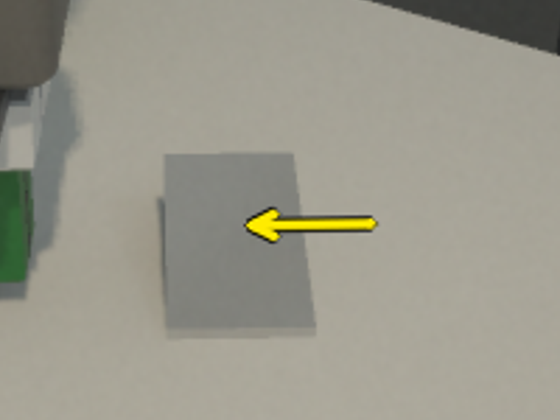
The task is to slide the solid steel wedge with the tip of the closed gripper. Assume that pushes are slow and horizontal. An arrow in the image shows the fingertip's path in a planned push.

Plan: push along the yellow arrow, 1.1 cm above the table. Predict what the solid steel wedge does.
It slides along with almost no turn.
